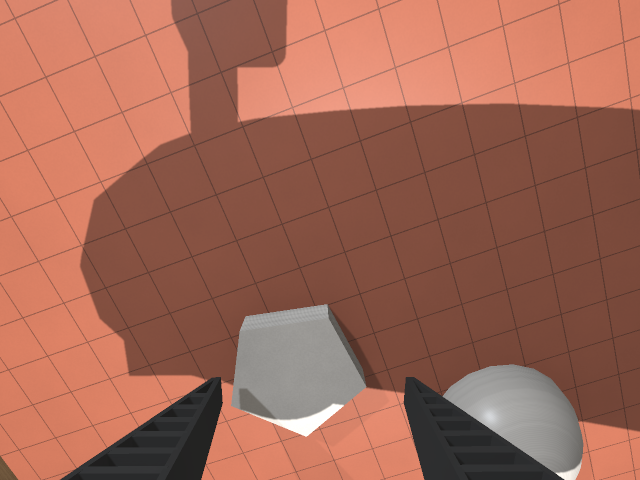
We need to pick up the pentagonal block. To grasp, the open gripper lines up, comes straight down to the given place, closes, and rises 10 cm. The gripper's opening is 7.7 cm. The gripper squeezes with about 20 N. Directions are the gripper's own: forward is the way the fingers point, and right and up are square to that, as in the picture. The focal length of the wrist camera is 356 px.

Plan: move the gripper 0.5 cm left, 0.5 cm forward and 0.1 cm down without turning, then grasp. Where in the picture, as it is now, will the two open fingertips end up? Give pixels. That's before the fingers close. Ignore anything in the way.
(213, 383) and (390, 383)

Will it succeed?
No

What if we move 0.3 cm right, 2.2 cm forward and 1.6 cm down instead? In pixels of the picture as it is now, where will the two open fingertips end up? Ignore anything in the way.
(242, 387) and (398, 387)
